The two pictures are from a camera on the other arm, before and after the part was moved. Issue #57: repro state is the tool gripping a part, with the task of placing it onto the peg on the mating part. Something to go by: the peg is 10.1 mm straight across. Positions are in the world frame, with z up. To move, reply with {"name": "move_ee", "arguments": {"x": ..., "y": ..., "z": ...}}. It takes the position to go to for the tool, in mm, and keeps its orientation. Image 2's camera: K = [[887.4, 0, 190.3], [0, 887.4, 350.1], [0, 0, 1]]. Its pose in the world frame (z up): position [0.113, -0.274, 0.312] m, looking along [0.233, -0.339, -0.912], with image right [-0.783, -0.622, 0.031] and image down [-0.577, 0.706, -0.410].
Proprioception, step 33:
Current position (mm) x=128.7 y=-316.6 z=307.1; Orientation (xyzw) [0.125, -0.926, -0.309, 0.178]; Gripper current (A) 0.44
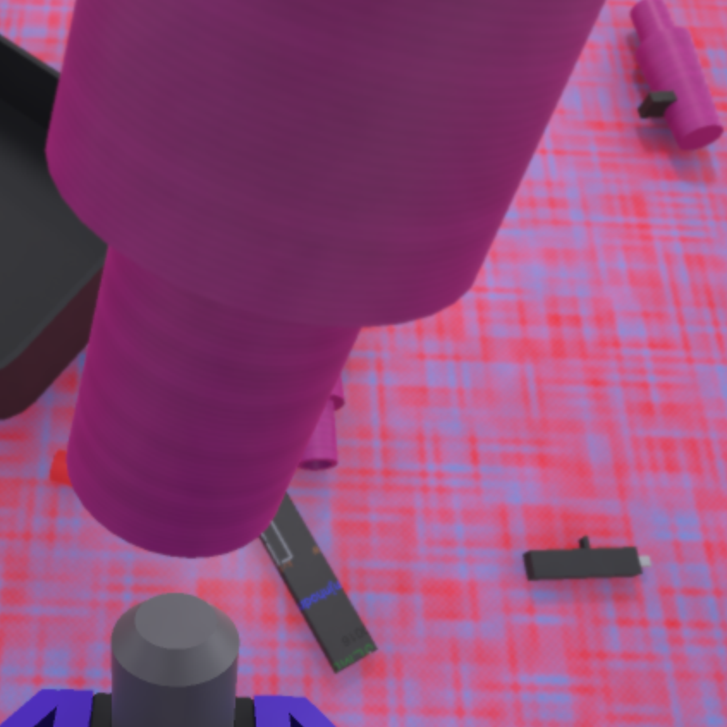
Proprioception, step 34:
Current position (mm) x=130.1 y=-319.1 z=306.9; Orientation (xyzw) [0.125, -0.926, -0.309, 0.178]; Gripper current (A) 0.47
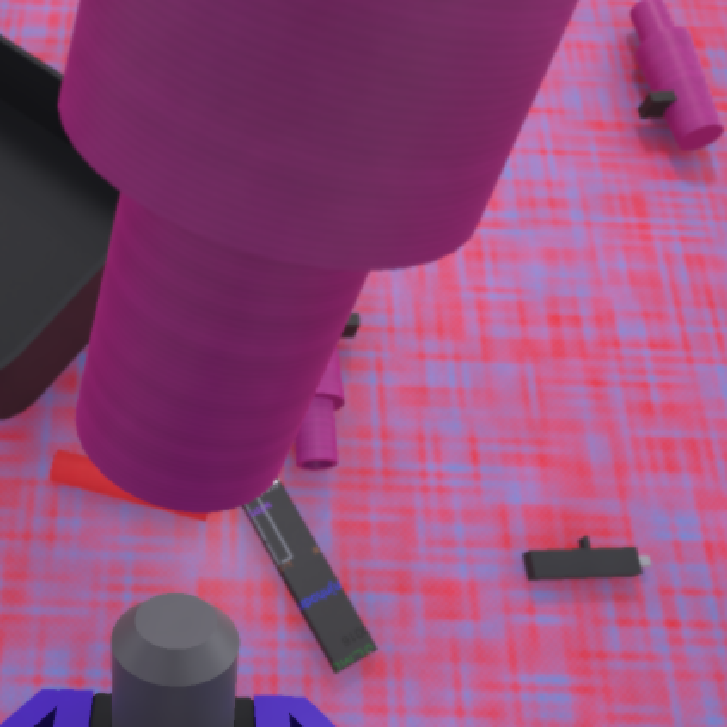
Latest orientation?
[0.125, -0.926, -0.309, 0.178]

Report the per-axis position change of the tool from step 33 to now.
x=1.4 y=-2.5 z=-0.2
